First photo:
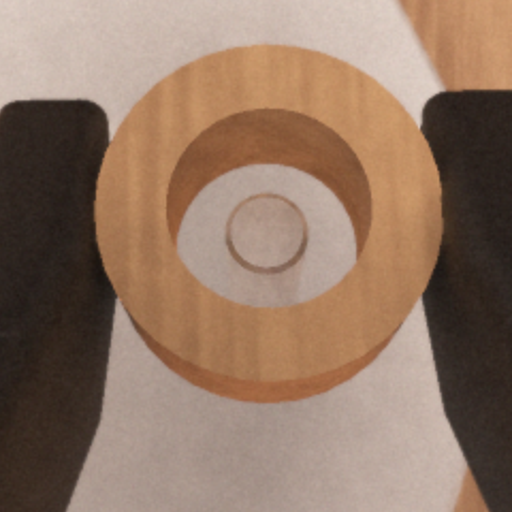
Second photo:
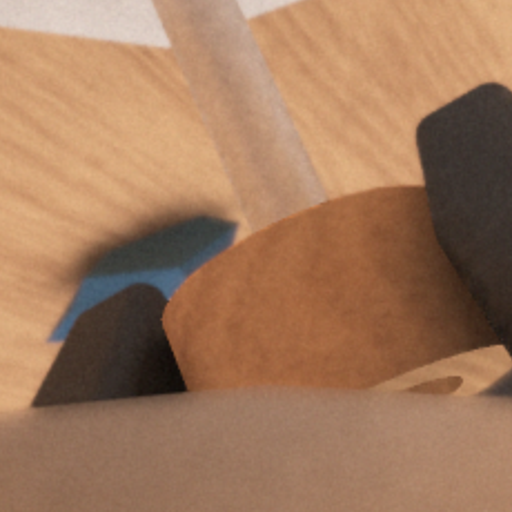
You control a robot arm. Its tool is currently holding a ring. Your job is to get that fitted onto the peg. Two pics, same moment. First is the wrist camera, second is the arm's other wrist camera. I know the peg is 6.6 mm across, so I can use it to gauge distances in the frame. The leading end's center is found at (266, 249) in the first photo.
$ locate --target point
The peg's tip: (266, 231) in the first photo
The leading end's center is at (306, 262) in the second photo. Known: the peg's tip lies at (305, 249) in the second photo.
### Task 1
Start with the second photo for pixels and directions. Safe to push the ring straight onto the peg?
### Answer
Yes. It's lined up and straight, so push it straight on.
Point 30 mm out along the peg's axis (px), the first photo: (274, 99)
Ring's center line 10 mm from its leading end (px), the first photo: (268, 216)
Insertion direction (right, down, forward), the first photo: [0.00, 0.31, 0.95]
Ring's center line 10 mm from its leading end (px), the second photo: (360, 383)
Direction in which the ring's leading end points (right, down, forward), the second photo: [-0.40, -0.84, 0.38]
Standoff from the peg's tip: 1.6 mm
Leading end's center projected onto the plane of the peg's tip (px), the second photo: (298, 244)
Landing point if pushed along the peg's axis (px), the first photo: (266, 254)
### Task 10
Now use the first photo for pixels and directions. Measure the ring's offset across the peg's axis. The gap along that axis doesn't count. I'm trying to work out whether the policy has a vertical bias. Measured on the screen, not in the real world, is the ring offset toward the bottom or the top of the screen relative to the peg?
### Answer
Bottom
